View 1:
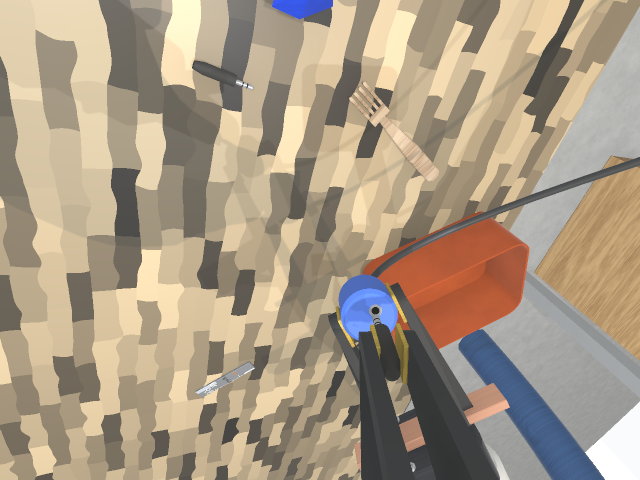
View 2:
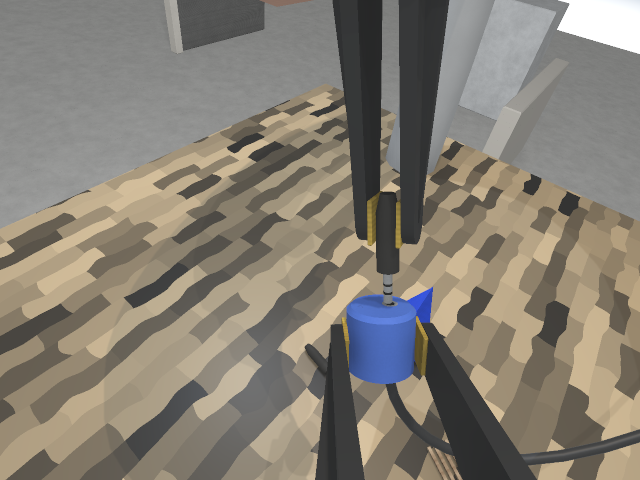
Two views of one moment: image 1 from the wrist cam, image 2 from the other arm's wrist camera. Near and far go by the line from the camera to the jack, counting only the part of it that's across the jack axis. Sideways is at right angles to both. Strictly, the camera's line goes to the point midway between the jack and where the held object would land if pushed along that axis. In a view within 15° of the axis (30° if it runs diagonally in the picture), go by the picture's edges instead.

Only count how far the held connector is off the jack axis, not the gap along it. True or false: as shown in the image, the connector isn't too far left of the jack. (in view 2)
False
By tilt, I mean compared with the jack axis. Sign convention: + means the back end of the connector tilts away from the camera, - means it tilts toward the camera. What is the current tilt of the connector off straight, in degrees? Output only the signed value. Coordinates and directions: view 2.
-6
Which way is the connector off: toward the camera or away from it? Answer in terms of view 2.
Toward the camera, 2.5 mm.
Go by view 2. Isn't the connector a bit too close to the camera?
Yes
